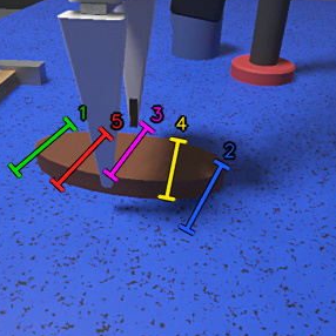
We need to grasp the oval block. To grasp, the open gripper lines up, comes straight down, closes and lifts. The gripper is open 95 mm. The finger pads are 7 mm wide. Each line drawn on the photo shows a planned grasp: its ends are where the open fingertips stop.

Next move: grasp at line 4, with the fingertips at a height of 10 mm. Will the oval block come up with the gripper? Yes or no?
Yes
